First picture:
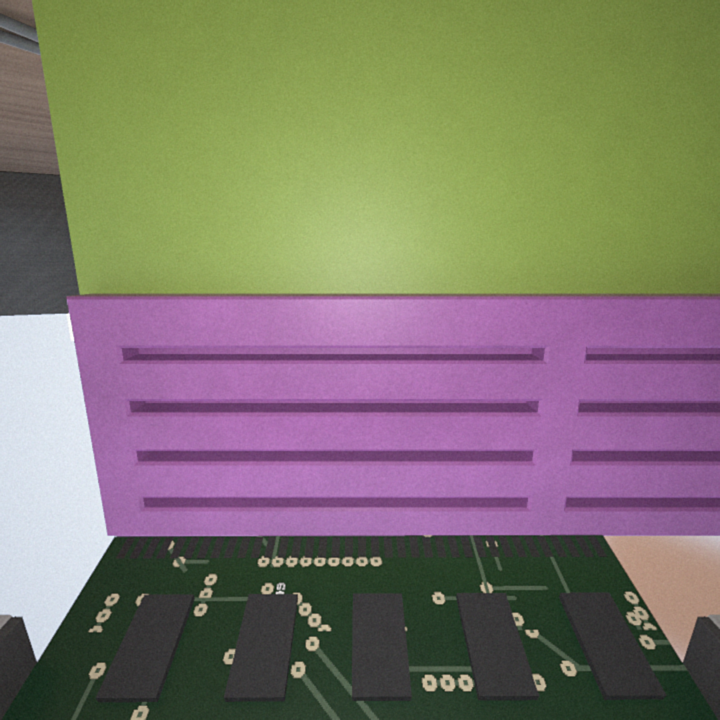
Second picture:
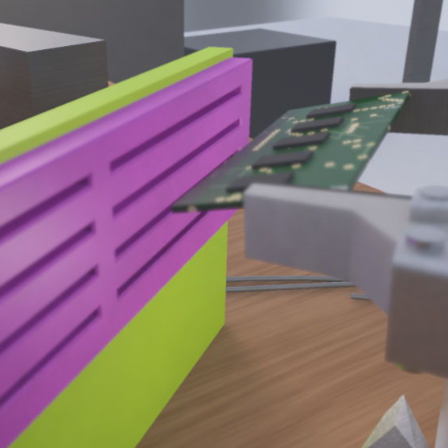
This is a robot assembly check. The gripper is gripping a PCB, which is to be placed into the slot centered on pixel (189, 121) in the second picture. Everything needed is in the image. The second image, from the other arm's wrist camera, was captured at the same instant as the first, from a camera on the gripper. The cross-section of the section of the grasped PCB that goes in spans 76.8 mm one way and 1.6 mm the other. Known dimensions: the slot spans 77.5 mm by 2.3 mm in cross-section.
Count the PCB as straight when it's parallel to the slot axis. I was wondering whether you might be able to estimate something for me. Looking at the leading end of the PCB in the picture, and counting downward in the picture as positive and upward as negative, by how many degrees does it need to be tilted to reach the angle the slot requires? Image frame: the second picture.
-14.1°

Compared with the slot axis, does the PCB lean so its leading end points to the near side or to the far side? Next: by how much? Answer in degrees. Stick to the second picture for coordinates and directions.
5.1 degrees to the far side

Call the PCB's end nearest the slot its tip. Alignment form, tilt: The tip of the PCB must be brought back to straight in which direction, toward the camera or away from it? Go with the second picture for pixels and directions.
The tip must be brought back 5.1° toward the camera.

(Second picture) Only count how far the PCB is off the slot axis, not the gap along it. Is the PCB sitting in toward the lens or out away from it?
in
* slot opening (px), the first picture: (335, 504)
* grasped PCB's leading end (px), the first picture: (359, 537)
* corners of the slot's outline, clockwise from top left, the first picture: (146, 499), (524, 499), (523, 509), (148, 509)
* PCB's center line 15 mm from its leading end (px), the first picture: (359, 641)
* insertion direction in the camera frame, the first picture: [0.00, -0.24, 0.97]
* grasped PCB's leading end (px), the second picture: (241, 151)
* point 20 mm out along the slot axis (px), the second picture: (264, 129)
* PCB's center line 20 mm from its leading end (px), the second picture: (323, 141)
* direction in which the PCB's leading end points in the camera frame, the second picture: [-0.84, 0.06, 0.54]
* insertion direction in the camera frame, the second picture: [-0.88, -0.18, 0.45]
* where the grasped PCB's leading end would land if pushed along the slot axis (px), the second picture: (181, 143)
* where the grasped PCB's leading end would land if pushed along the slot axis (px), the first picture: (359, 483)
